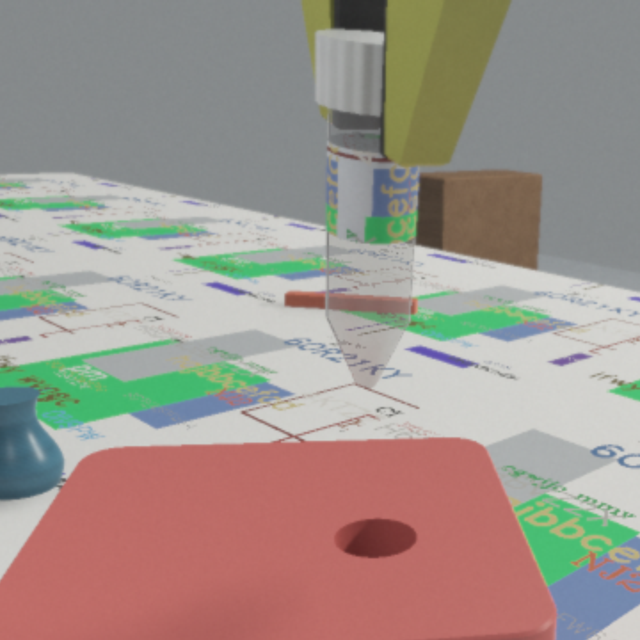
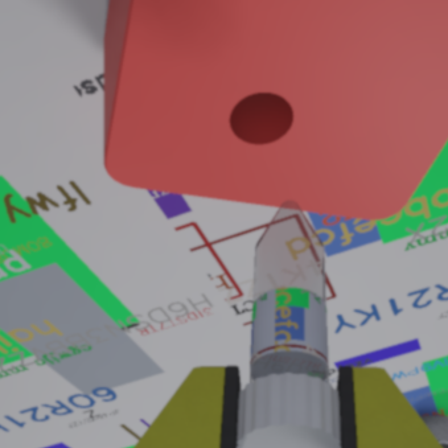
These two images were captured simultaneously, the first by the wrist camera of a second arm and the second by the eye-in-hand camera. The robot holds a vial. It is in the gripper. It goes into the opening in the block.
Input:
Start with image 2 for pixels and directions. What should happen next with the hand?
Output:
Swing the vial's back end 8° right, pivoting on its tip. Shift the vial 2 mm left. Then slide it straight in.
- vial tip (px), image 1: [366, 383]
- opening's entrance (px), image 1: [375, 537]
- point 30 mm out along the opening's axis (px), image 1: [374, 363]
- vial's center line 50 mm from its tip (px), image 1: [377, 40]
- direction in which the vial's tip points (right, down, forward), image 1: [-0.11, 0.88, 0.47]
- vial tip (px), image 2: [289, 205]
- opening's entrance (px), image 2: [261, 119]
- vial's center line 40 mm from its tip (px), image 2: [289, 388]
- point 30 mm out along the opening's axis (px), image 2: [281, 224]
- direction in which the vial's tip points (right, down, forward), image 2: [0.00, -0.82, 0.57]
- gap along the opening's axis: 26 mm
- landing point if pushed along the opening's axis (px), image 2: [271, 116]
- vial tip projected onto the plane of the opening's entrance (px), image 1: [367, 532]
